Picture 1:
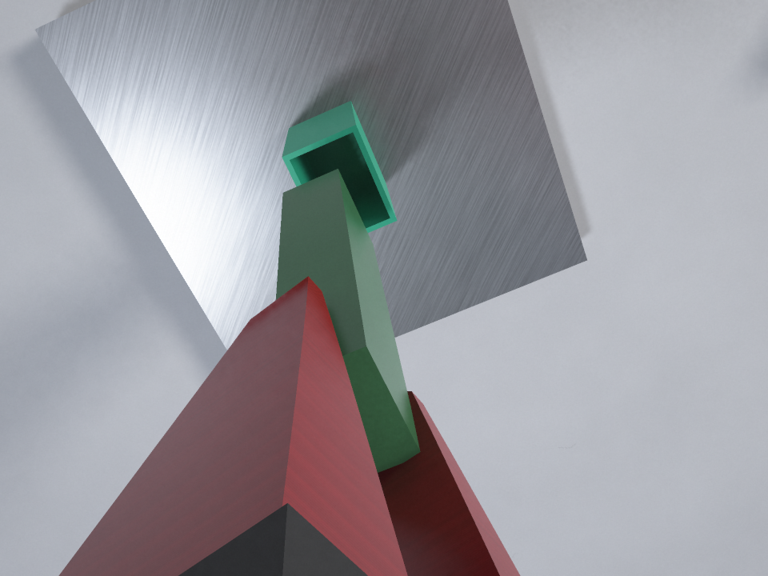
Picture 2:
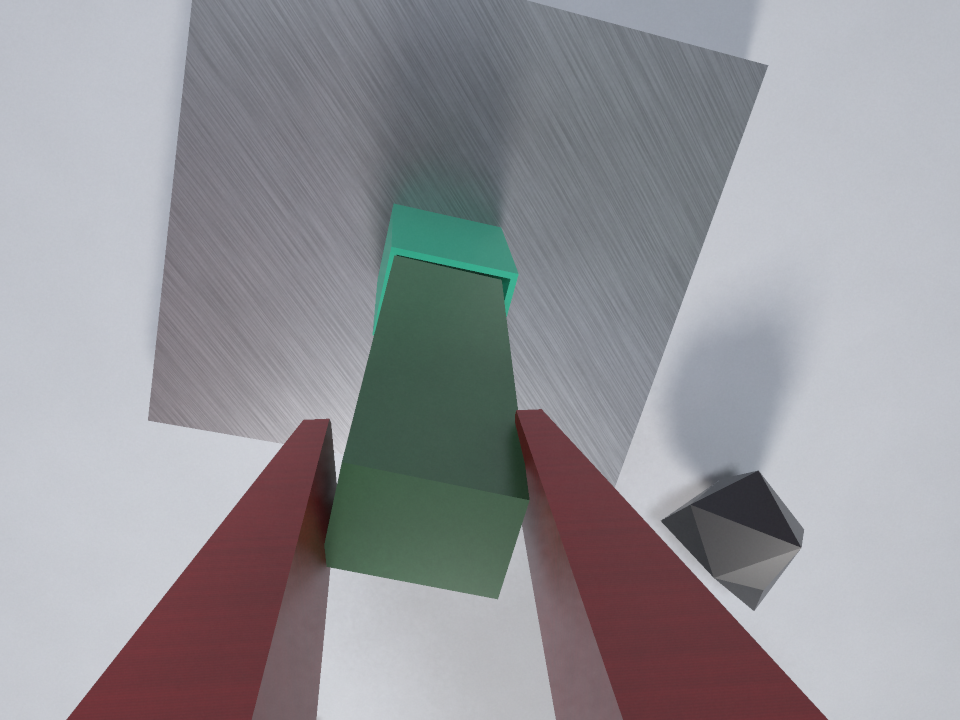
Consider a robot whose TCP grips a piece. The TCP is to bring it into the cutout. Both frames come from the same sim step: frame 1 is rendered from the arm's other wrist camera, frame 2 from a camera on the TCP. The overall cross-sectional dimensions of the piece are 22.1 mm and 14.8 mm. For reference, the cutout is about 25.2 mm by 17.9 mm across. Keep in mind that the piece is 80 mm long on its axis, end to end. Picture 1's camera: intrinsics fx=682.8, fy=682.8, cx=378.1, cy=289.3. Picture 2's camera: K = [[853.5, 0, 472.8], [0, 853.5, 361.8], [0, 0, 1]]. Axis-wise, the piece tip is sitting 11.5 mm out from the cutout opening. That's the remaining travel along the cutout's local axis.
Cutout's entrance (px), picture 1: (341,189)
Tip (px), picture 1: (329,219)
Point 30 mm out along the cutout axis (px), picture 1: (344,227)
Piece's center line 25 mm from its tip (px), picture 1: (333,261)
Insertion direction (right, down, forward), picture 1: [-0.07, -0.41, 0.91]
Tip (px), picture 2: (440,301)
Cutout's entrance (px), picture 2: (444,304)
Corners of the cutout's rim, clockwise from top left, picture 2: (396,254), (510,278), (490,352), (380,330)
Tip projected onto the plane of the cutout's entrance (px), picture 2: (438,282)
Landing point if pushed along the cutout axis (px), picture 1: (328,205)
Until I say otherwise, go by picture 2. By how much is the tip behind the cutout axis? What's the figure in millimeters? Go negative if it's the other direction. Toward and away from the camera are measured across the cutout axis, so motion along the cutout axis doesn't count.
-5.3
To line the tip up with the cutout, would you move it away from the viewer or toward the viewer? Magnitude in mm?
5.3 mm away
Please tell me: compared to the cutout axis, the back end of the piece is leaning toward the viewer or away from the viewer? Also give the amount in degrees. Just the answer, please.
1° toward
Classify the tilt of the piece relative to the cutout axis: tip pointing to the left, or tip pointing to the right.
Right
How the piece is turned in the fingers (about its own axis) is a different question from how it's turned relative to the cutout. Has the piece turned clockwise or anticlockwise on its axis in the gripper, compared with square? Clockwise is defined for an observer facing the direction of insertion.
Clockwise
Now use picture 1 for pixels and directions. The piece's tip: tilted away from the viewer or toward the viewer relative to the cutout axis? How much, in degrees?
3° toward
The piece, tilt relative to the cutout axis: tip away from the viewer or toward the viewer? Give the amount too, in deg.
3° toward
